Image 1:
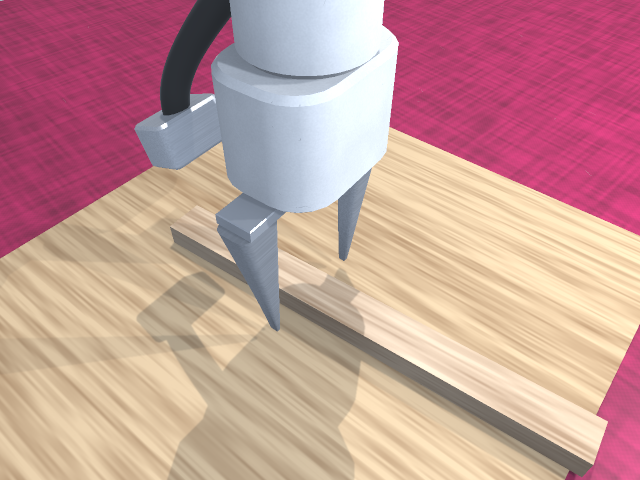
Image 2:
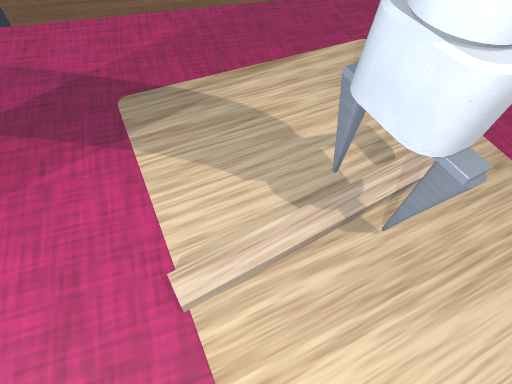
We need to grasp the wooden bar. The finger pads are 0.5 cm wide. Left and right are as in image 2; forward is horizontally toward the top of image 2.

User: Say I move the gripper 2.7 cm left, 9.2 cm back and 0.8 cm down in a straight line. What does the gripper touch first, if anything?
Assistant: The wooden bar
